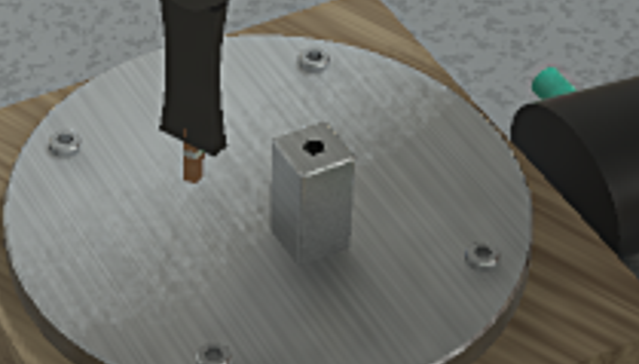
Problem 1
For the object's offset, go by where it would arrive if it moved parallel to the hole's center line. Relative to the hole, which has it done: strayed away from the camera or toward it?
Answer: toward
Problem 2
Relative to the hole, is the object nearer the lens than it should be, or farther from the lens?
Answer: Nearer
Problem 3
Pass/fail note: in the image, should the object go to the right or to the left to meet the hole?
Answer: To the right
